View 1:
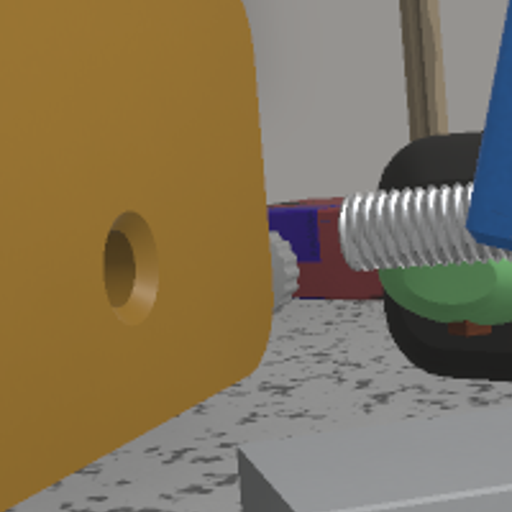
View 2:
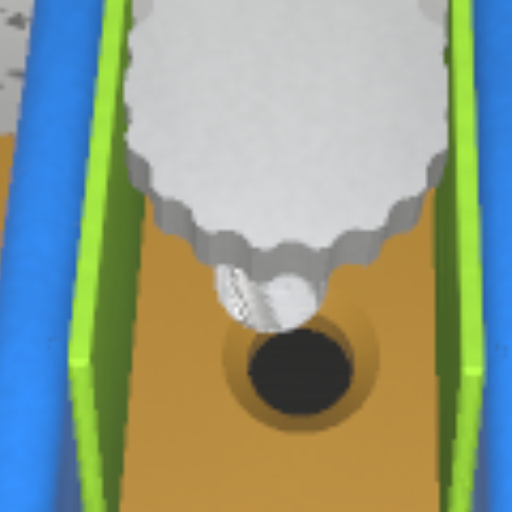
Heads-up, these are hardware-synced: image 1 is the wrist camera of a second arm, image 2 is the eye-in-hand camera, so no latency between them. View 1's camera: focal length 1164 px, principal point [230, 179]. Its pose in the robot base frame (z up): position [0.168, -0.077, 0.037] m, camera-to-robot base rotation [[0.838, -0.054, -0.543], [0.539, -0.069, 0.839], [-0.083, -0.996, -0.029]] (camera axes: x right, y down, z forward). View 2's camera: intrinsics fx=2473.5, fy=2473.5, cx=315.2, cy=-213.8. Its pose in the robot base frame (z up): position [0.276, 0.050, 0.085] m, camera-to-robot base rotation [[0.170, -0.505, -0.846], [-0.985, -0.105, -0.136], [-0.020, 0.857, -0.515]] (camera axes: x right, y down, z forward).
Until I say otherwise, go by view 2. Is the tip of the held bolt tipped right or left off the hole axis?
Left
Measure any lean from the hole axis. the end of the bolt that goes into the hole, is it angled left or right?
left
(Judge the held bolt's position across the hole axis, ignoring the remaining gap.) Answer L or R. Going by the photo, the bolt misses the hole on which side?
L
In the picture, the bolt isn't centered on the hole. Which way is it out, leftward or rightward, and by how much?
Leftward, 2.2 mm
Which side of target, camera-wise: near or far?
Near.
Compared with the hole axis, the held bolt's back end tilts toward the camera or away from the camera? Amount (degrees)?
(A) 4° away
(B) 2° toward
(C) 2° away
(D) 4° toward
B
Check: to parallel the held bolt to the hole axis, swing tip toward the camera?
Yes
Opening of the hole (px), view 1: [132, 268]
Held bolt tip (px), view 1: [351, 232]
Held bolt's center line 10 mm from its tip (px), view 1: [449, 224]
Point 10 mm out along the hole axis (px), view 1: [217, 264]
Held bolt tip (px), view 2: [272, 278]
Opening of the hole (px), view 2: [301, 355]
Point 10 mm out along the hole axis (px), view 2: [302, 312]
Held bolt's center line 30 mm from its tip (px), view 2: [285, 115]
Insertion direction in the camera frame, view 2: [-0.01, 0.52, 0.86]
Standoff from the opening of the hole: 24.0 mm
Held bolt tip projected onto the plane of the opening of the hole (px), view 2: [272, 386]
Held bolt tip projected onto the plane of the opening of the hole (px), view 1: [139, 242]
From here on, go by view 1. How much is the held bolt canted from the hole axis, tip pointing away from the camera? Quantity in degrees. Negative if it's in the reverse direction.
2
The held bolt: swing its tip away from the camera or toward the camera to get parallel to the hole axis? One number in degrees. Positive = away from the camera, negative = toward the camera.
-2
